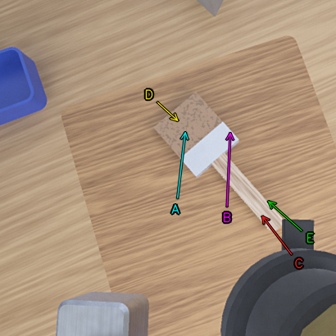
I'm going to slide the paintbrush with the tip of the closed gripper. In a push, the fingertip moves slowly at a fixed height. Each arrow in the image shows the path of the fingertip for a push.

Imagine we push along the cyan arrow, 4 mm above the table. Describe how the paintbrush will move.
It slides, and turns clockwise by about 20° (seen from above).
